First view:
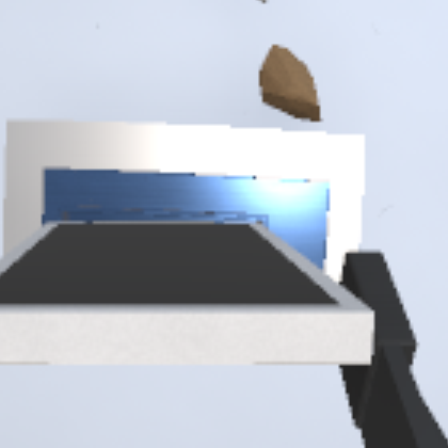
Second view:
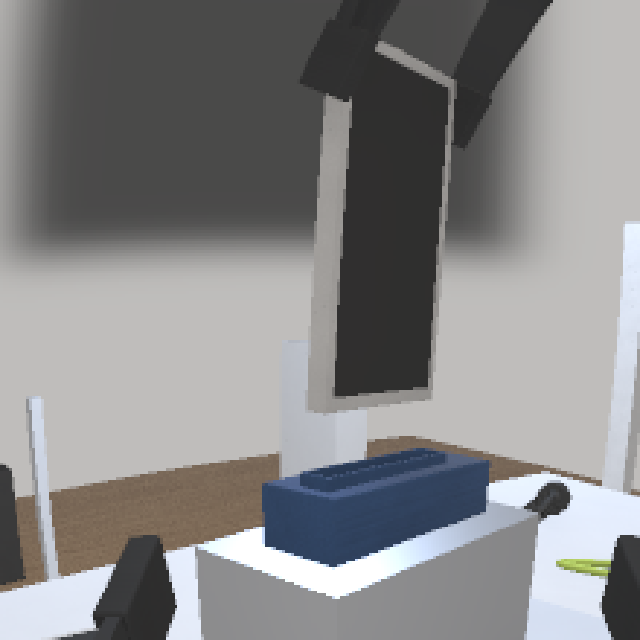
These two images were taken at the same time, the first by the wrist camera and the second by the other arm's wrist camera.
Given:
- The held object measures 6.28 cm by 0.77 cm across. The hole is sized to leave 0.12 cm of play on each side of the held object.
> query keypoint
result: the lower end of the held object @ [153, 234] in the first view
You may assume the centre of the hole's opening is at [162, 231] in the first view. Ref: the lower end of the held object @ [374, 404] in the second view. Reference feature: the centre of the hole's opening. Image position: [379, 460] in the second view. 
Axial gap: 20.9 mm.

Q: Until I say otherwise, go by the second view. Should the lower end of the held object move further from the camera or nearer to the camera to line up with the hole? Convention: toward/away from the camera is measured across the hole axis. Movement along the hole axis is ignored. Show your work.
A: Leading end at [374, 404], hole at [379, 460]
Gap along the axis ≈ 20.9 mm
Pushed straight in, it lands at [373, 461]
Its miss has a component of 1.1 px nearer to the camera
Scale that way ≈ 0.56 px/mm
Offset = 1.1 / 0.56 = 2.0 mm
=> further

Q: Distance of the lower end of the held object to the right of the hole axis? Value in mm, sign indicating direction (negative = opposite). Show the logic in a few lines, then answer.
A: Leading end at [374, 404], hole at [379, 460]
Gap along the axis ≈ 20.9 mm
Pushed straight in, it lands at [373, 461]
Its miss has a component of 6.3 px to the left
Scale that way ≈ 2.77 px/mm
Offset = 6.3 / 2.77 = 2.3 mm
=> -2.3

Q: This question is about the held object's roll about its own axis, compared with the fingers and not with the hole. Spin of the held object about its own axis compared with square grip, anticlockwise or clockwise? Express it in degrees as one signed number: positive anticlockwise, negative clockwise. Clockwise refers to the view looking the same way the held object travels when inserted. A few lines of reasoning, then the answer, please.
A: Across its leading end, its midline runs from [366, 403] to [383, 406]
Square in the fingers, that would run from [366, 403] to [383, 406]
So it's rolled about 0°
=> 0

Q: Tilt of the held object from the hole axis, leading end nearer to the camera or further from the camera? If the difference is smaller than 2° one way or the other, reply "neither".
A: neither

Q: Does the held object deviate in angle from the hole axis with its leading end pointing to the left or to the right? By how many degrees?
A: 2° left

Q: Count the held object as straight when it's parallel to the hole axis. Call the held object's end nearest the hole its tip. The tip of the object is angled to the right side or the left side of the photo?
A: It is angled to the left side.

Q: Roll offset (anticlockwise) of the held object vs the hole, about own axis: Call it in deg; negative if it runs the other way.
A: 2
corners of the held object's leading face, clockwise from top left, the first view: [48, 221], [258, 221], [258, 247], [48, 247]
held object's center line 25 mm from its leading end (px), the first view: [153, 244]
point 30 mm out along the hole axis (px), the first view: [163, 239]
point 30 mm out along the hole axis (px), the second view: [382, 378]
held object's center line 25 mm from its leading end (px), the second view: [379, 334]
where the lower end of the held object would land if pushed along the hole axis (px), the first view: [153, 229]
